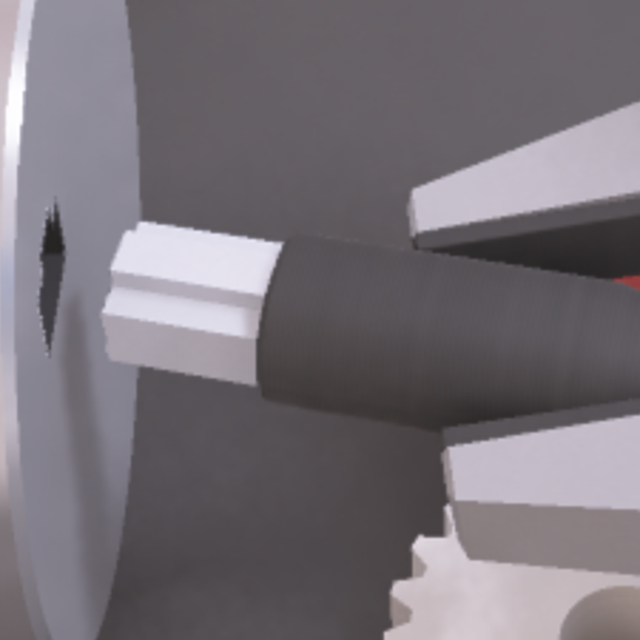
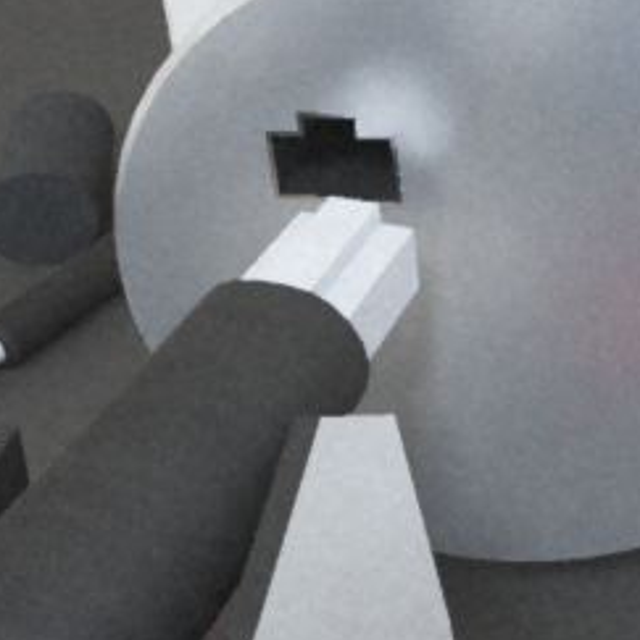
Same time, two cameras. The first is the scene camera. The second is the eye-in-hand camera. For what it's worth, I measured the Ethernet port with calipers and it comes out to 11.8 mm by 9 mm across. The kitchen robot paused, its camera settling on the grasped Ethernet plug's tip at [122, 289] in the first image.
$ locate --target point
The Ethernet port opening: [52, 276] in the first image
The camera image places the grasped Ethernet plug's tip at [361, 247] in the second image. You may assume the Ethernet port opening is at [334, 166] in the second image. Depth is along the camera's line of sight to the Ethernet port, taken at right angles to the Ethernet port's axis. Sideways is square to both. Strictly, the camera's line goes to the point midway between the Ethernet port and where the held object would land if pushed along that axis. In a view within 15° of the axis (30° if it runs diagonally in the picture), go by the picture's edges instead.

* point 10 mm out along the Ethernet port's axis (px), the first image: [161, 277]
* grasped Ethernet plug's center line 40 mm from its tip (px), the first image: [550, 361]
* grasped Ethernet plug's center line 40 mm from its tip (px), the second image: [109, 569]
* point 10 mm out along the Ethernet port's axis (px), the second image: [306, 223]
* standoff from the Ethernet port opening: 6 mm
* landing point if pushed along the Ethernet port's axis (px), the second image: [374, 215]
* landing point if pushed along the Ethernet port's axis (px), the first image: [64, 289]

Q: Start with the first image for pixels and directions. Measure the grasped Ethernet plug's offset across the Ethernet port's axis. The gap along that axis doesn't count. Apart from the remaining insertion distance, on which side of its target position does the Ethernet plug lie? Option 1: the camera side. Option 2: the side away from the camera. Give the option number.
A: 2

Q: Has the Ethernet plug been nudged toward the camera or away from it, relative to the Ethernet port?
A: Away from it

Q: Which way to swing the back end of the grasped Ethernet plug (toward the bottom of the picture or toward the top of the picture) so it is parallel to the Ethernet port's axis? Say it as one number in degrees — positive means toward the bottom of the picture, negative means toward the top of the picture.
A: -9

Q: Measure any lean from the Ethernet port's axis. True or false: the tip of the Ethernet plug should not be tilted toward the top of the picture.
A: True

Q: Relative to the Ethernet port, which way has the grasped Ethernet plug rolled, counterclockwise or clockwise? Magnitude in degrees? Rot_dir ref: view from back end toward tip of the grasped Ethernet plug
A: 0 degrees

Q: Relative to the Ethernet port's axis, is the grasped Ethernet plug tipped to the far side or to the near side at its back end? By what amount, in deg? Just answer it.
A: near side, 8 degrees

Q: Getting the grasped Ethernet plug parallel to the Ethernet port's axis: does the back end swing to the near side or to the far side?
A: far side

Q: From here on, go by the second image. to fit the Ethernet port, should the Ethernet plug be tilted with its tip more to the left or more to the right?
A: left

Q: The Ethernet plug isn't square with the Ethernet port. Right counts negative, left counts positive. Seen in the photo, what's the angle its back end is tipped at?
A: 11°

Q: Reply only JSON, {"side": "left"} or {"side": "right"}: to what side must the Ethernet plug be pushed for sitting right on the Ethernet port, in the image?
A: {"side": "left"}

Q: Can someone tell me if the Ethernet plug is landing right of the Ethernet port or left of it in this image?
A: It's landing right of it.
